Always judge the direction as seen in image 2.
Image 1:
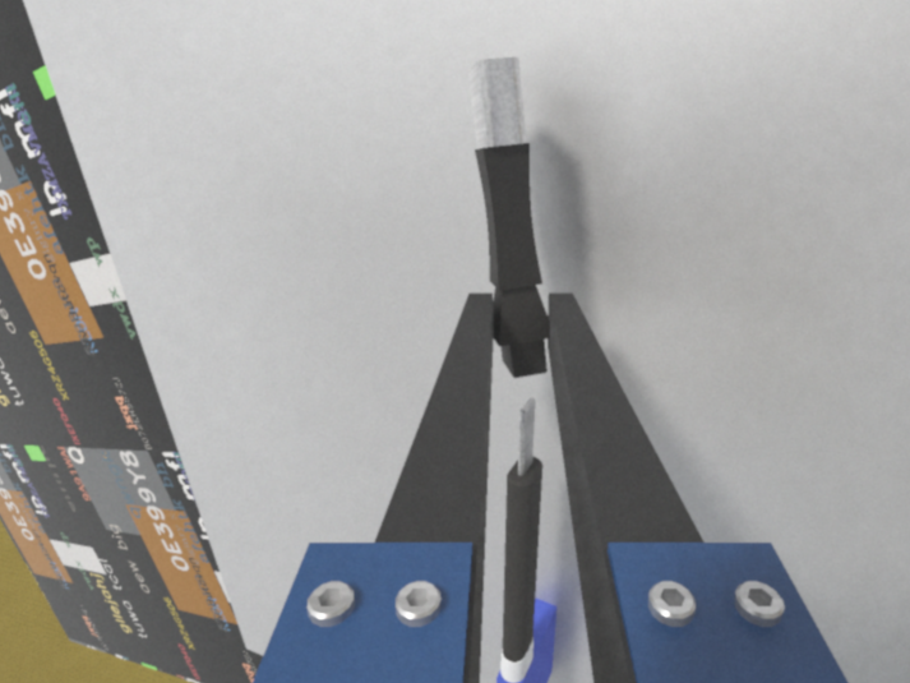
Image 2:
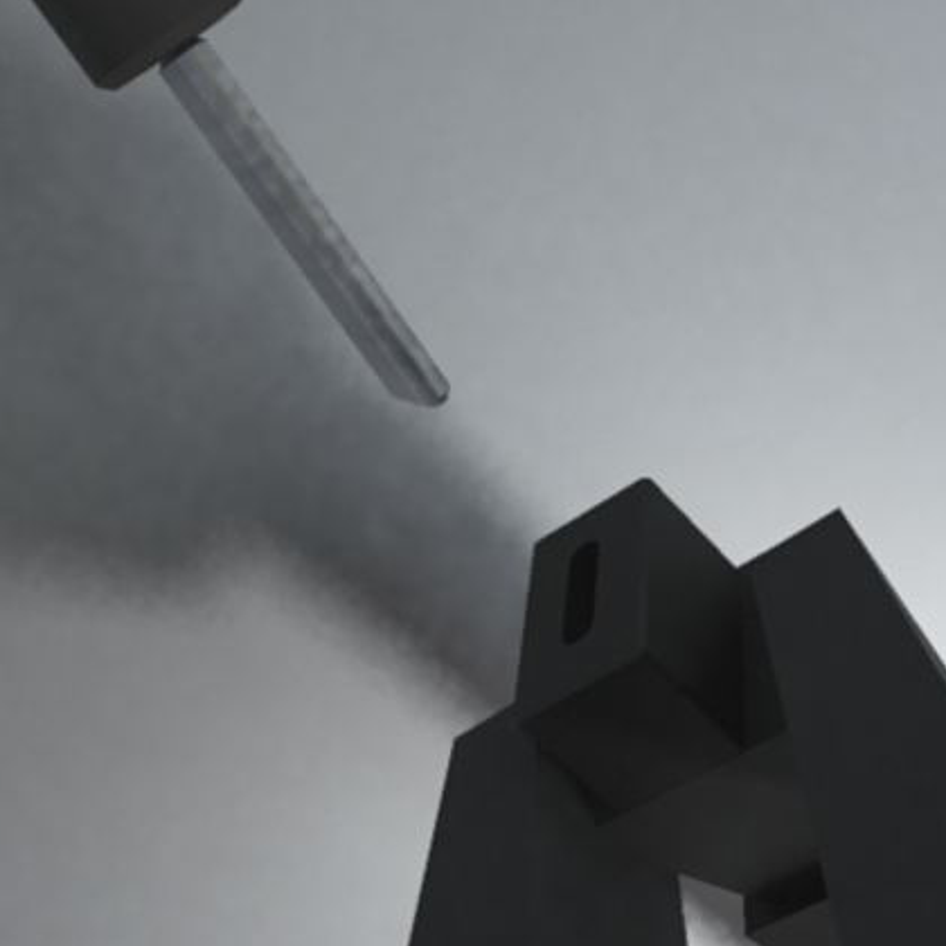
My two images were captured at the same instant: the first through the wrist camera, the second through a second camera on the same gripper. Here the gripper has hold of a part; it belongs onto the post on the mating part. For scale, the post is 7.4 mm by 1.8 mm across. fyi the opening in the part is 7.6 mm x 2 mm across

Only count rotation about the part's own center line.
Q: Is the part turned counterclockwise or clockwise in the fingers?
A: Clockwise
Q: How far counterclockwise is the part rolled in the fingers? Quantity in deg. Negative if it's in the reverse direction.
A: -12
